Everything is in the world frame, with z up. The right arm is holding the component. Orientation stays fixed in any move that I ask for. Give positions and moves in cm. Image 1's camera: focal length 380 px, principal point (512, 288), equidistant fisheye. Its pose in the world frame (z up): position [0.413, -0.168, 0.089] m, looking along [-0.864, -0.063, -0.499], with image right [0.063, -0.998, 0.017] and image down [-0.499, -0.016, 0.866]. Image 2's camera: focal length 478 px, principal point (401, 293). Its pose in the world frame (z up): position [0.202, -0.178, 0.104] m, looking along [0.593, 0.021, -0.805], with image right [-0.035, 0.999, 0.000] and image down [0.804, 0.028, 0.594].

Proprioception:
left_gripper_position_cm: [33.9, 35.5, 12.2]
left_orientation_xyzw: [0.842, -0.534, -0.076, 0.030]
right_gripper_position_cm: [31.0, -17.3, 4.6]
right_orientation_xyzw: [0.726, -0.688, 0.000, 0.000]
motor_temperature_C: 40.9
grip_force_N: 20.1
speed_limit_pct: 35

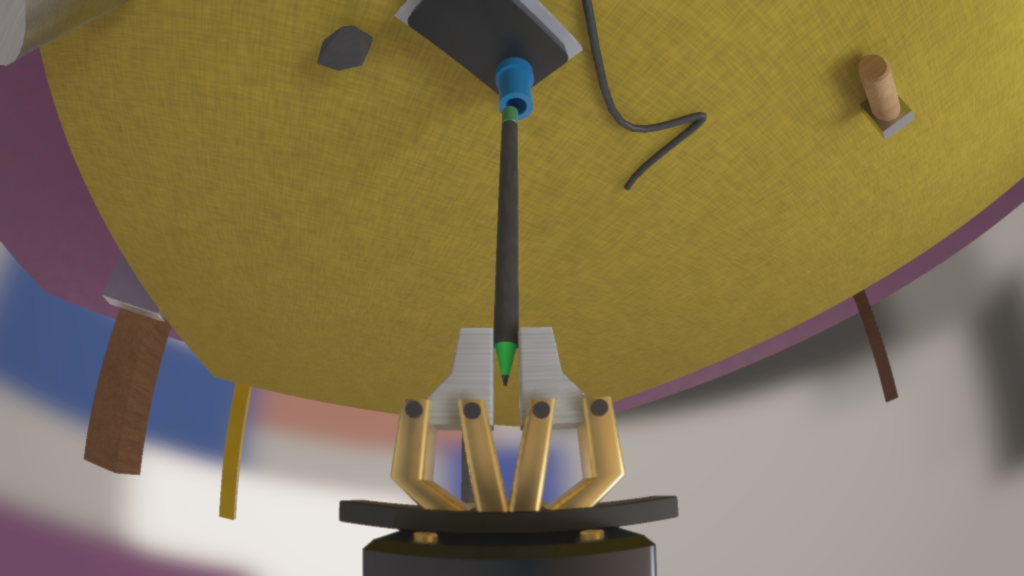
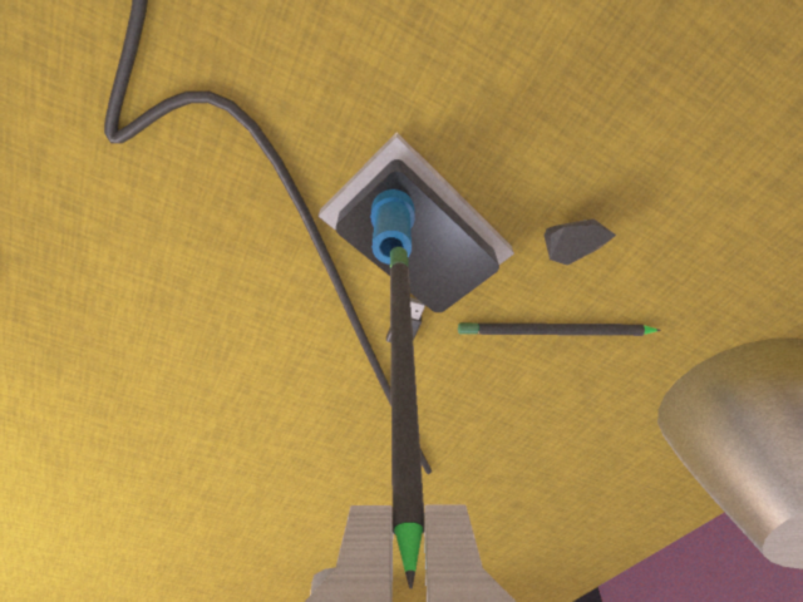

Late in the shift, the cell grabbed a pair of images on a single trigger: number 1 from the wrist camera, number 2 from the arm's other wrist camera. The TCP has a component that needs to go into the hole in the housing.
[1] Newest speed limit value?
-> 35%
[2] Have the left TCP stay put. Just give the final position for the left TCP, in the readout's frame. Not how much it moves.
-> [33.9, 35.5, 12.2]
